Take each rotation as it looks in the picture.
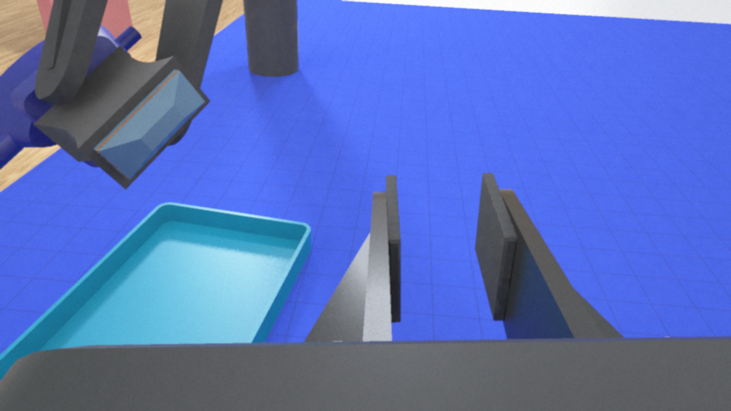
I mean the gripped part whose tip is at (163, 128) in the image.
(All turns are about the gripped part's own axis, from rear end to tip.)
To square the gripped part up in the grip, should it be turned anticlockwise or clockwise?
Anticlockwise
